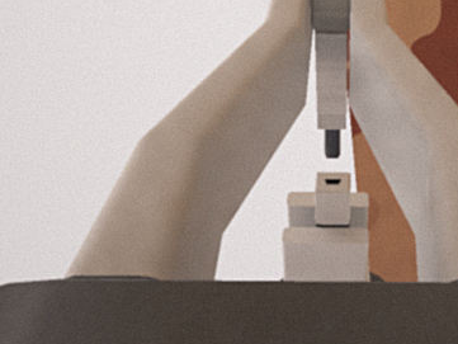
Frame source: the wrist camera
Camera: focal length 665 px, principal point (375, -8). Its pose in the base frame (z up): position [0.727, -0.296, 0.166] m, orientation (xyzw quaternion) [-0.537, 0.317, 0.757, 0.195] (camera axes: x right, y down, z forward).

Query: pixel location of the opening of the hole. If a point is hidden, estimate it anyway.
(332, 181)
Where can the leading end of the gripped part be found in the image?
(332, 156)
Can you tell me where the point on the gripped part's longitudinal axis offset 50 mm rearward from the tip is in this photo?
(331, 7)
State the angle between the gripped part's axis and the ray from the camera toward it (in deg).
38°
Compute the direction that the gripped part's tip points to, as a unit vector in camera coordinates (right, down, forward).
[-0.03, 0.79, 0.62]
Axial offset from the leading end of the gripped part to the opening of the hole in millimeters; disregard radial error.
10.8 mm
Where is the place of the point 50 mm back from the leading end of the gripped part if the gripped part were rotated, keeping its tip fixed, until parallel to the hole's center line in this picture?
(331, 7)
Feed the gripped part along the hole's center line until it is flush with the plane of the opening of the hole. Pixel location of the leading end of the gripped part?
(332, 181)
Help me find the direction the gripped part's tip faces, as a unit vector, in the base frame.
[-0.91, -0.14, 0.38]
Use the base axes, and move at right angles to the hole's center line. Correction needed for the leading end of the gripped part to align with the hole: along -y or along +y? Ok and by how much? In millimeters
0.0 mm
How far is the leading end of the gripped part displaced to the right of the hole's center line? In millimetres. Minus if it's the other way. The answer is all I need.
0.0
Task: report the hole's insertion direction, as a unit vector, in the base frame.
[-0.91, -0.14, 0.38]
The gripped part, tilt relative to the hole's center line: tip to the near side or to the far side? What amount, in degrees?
0°
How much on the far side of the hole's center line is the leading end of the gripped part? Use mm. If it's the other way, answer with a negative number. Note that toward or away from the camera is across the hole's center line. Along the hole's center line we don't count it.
0.0
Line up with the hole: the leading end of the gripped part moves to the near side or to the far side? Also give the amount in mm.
0.0 mm
